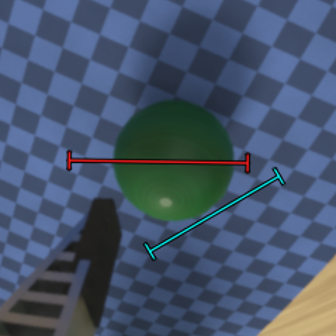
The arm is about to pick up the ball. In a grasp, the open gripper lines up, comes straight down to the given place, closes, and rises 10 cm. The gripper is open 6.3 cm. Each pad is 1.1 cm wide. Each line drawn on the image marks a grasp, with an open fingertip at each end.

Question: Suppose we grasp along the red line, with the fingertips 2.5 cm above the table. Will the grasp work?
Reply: Yes
